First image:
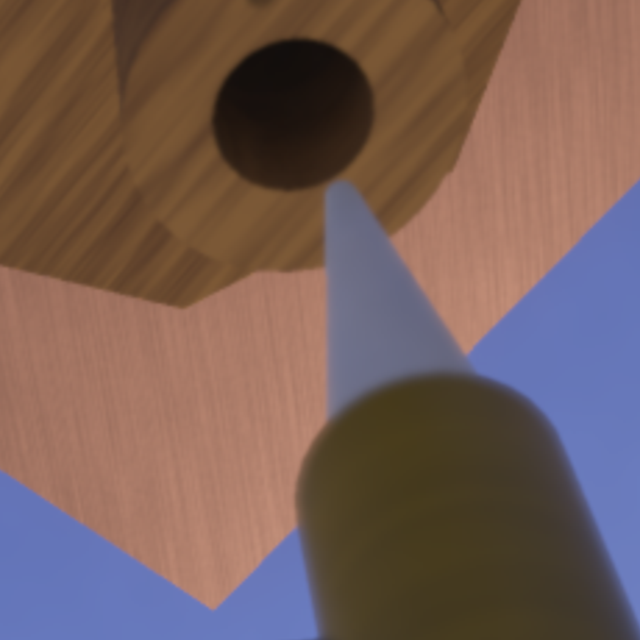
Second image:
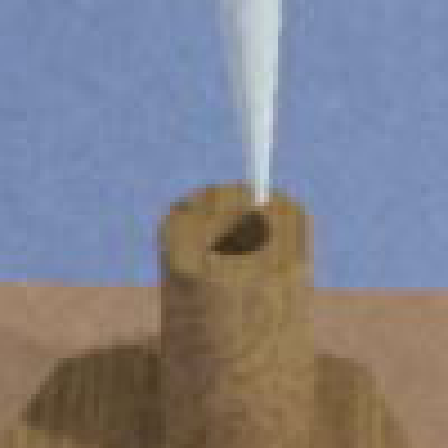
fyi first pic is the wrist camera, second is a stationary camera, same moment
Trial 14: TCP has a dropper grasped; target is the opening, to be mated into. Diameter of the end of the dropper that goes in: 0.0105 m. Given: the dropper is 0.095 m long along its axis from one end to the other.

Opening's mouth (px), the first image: [293, 116]
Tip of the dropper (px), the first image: [341, 195]
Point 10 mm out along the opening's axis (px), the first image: [307, 172]
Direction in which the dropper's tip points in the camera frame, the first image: [0.06, -0.52, 0.85]
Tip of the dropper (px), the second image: [259, 199]
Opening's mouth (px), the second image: [235, 232]
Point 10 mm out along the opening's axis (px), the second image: [234, 183]
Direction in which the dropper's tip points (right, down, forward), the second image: [-0.04, 0.82, 0.57]
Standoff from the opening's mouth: 7.3 mm
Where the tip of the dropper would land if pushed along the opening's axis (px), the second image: [259, 234]
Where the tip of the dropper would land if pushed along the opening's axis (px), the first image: [329, 153]

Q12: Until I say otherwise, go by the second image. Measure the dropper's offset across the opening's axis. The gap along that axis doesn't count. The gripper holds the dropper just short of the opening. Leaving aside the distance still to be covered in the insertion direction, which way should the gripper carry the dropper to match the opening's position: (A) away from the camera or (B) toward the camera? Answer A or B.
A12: A

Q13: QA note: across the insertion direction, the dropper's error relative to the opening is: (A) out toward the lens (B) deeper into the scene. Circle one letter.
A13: A

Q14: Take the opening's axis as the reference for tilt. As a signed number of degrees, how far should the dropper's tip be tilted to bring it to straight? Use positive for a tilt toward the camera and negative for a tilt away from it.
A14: -2.1°

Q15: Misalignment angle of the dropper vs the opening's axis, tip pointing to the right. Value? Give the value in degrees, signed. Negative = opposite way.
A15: 1.8

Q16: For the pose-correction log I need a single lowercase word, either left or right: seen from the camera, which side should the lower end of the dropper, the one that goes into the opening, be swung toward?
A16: left

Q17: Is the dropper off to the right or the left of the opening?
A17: It's off to the right.

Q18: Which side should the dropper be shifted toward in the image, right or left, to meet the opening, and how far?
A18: Left, 3.9 mm
